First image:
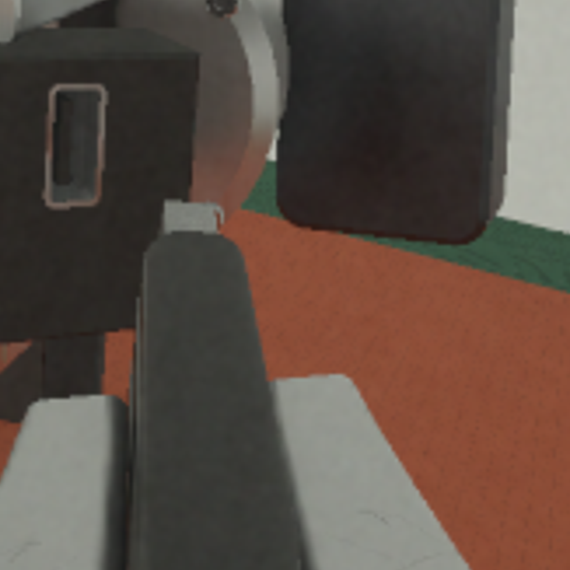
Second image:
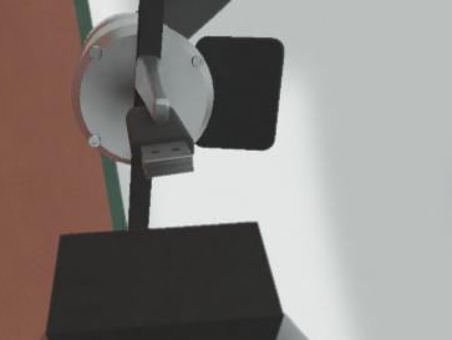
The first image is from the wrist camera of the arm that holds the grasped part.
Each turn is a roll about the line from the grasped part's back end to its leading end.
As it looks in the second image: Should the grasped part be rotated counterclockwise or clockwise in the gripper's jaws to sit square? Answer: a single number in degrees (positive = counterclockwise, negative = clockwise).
-10
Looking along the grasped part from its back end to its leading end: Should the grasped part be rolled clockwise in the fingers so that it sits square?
no
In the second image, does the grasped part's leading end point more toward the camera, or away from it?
toward
